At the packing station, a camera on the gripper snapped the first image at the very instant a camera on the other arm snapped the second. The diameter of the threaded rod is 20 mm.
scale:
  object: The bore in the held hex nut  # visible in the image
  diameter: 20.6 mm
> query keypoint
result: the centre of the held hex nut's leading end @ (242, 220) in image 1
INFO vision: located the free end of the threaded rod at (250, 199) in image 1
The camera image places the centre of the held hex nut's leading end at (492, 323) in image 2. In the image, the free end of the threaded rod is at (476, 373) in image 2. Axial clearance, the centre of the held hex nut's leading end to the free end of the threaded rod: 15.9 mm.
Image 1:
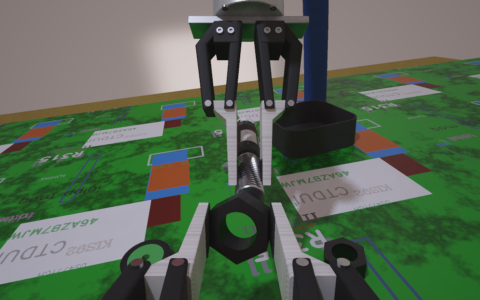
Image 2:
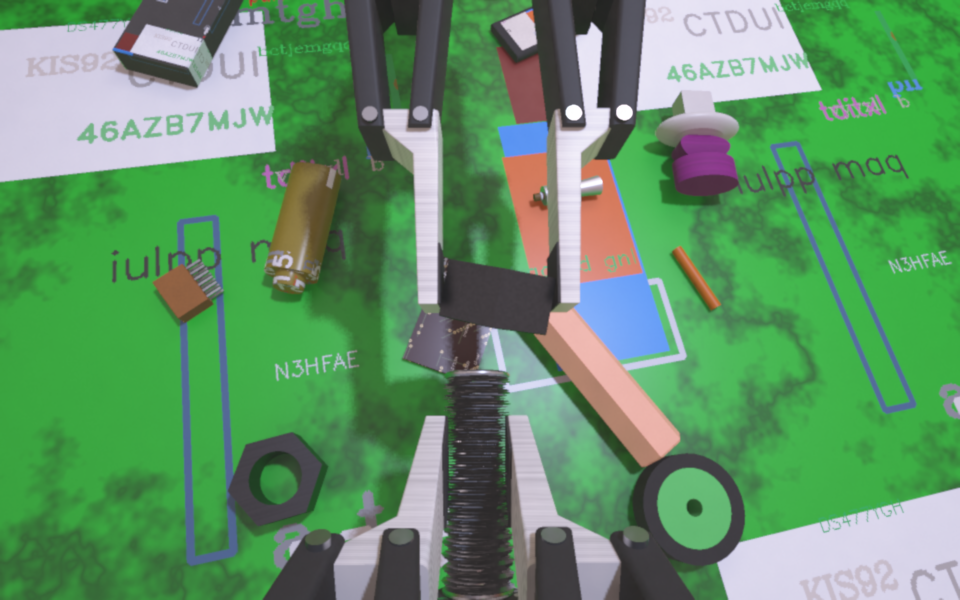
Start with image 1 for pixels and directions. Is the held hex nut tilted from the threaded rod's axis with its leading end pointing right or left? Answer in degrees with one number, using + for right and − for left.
10
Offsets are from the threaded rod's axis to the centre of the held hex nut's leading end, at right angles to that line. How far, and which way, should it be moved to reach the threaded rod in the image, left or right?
5 mm right
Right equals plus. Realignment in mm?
5 mm
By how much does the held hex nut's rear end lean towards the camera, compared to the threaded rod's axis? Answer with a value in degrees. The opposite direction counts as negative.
17
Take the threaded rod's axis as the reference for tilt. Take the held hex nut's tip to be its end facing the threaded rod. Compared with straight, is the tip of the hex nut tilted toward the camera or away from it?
The tip is tilted 17° away from the camera.
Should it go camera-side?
Yes.
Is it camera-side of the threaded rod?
No.
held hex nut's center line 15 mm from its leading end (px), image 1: (238, 229)
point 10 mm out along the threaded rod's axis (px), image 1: (250, 207)
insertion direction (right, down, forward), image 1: [0.00, -0.34, 0.94]
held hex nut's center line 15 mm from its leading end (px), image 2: (500, 275)
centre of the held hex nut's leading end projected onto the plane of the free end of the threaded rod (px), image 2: (492, 374)
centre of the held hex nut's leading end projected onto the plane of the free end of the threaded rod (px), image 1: (242, 206)
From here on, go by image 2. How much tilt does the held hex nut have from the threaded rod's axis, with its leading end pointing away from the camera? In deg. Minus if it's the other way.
16
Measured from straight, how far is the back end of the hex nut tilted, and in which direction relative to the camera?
16°, toward the camera
